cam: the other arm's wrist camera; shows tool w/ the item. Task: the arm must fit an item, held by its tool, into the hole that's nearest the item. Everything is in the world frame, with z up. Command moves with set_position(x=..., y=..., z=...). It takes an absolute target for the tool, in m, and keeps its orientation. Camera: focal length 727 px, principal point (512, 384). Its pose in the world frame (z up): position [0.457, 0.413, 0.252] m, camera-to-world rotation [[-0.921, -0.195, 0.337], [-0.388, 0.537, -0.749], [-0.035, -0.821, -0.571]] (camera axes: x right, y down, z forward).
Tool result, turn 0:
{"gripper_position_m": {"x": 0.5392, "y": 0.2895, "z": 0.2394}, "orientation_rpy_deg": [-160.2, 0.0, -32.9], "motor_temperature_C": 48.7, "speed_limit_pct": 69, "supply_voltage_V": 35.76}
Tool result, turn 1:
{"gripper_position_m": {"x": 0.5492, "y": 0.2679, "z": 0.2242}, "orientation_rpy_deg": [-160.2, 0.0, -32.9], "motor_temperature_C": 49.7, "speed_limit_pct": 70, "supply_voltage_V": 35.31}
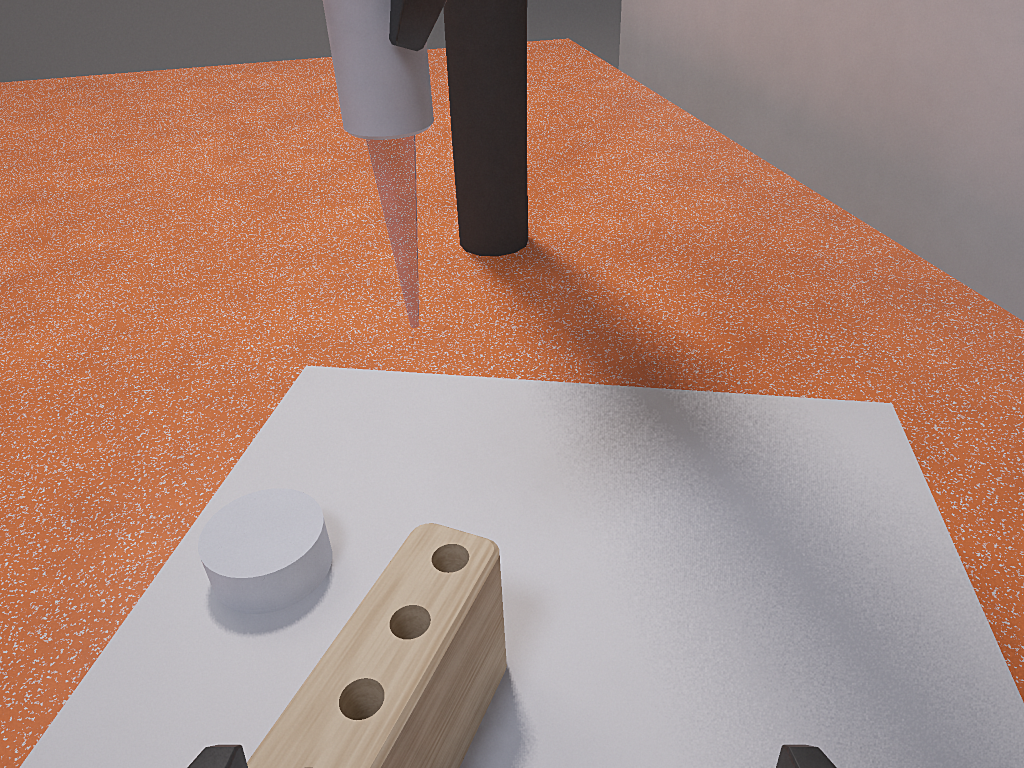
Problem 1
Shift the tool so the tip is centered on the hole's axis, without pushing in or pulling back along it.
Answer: set_position(x=0.5462, y=0.2691, z=0.2242)
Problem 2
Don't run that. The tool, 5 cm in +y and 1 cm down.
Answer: set_position(x=0.5492, y=0.3179, z=0.2142)
